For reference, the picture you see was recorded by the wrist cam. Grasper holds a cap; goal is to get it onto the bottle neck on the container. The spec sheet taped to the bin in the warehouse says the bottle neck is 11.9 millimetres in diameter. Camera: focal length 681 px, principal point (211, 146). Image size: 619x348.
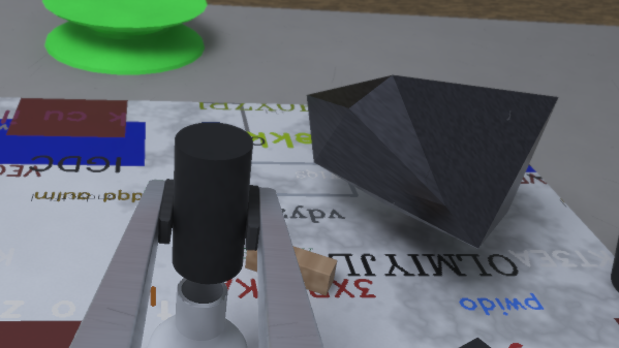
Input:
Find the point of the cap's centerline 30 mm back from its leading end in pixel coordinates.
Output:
(213, 145)

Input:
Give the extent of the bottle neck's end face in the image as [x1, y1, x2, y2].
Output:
[176, 272, 227, 307]

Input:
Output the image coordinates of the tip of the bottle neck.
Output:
(202, 289)

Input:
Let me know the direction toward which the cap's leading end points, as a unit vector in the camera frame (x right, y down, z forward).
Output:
[-0.04, 0.87, 0.49]

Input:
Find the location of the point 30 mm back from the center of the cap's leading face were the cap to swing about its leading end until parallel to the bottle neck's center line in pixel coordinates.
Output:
(216, 145)

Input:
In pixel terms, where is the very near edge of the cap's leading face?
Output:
(205, 285)

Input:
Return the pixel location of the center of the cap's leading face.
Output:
(207, 261)

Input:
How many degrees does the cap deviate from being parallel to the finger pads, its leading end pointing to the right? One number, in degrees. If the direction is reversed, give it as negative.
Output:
1

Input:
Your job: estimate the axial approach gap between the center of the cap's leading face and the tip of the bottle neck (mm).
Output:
9 mm

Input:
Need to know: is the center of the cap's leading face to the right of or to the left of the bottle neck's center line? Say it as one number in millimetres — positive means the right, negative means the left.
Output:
1

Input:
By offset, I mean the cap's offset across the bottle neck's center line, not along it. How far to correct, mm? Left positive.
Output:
1 mm
